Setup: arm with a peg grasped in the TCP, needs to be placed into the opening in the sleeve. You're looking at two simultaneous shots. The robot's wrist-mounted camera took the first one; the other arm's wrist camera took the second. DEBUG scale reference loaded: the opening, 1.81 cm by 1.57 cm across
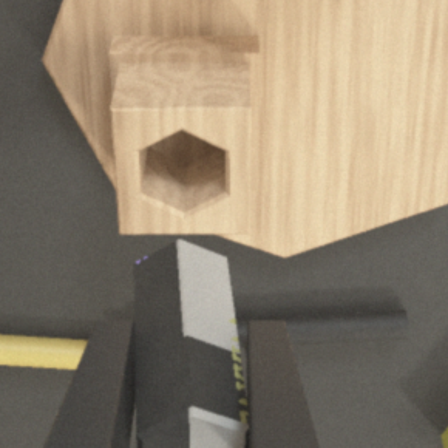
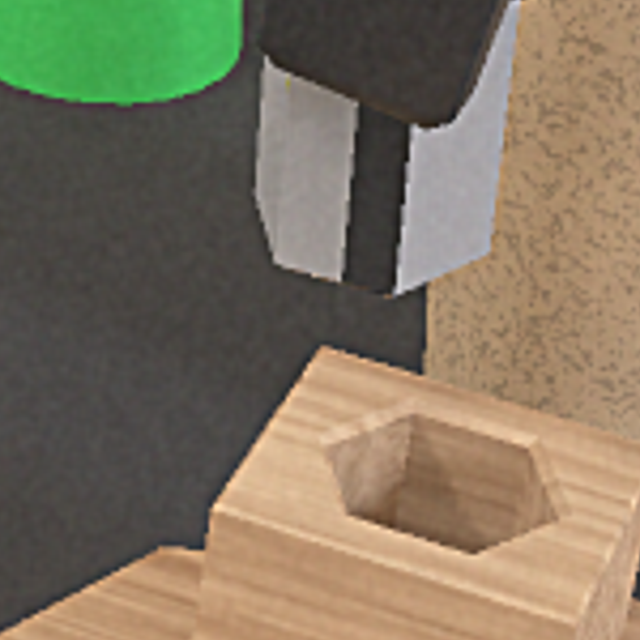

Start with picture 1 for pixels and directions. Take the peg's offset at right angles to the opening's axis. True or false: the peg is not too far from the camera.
False
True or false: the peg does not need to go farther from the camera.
True
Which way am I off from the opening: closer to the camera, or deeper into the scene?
Deeper into the scene.
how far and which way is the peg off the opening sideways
1 mm right
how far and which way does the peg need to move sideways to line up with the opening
1 mm left
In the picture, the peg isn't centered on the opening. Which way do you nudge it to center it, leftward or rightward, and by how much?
Leftward, 1 mm
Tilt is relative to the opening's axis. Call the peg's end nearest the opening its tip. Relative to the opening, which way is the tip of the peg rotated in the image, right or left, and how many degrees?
Left, 6 degrees
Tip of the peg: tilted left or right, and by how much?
Left by 6°
